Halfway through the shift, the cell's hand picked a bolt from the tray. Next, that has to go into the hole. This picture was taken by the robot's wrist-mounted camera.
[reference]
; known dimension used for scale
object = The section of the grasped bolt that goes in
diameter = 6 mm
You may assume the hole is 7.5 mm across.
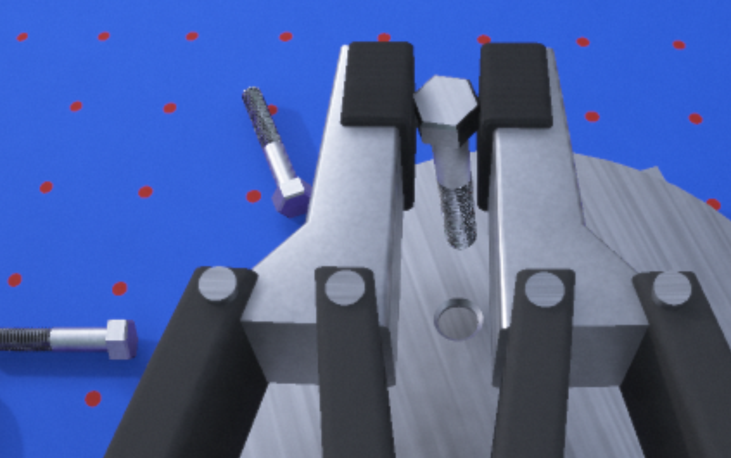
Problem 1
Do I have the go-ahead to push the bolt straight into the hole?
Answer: Not yet. Tilt the bolt's upper end 4.0° right and 6.7° away from the camera, pivoting on its leading end. Move the bolt 12.3 mm towards the camera. Then guide it straight in.
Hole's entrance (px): (458, 319)
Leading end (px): (460, 236)
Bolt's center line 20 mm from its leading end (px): (454, 180)
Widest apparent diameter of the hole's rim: 40 px
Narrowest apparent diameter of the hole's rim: 35 px
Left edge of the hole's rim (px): (438, 318)
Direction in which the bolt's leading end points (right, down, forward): [0.07, 0.57, 0.82]
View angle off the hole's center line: 28.3°
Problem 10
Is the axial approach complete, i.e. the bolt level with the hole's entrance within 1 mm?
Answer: No
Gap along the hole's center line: 9.6 mm
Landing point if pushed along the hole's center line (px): (460, 263)
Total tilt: 7.8°
